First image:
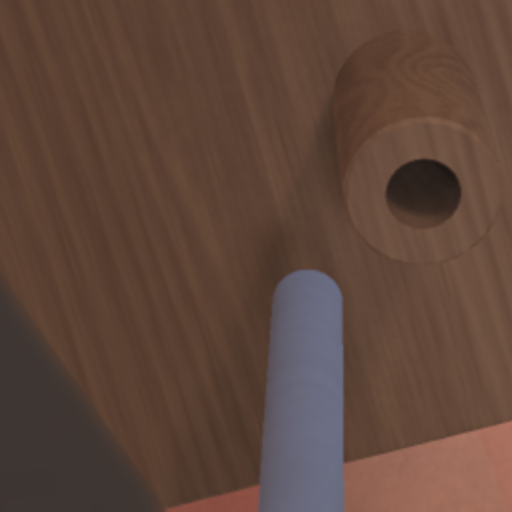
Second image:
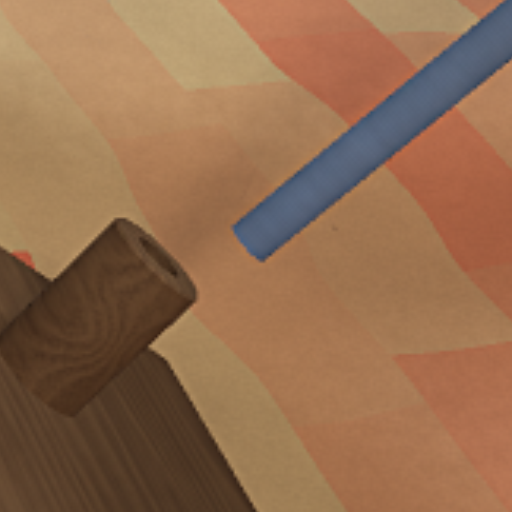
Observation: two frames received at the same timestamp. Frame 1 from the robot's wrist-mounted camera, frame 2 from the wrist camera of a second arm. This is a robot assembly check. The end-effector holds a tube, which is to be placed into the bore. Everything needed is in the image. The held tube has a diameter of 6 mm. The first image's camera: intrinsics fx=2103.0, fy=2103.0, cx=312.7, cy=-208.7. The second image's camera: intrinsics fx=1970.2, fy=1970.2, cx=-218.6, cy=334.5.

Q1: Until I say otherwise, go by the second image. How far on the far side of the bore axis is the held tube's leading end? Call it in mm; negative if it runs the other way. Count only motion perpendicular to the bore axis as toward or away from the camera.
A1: 10.6
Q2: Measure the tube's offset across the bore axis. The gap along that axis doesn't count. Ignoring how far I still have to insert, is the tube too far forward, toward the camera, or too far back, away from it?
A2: It's too far back.
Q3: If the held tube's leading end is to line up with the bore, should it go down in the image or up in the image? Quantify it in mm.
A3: Up, 6.4 mm
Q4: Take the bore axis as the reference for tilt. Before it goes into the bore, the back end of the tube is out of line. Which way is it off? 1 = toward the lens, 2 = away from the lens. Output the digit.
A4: 1
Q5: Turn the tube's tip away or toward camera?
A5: toward
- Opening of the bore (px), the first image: (423, 193)
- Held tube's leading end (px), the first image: (307, 302)
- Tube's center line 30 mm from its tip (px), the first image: (301, 477)
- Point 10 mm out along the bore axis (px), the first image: (433, 245)
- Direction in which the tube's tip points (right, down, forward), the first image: [0.01, -0.18, 0.98]
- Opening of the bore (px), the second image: (159, 257)
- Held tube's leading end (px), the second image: (247, 243)
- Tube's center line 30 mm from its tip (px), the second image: (438, 87)
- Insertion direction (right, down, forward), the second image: [-0.65, 0.68, 0.34]
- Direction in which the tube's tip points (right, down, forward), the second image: [-0.68, 0.62, 0.39]
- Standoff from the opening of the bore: 7.2 mm
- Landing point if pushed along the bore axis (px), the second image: (206, 282)
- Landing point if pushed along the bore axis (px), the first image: (305, 263)
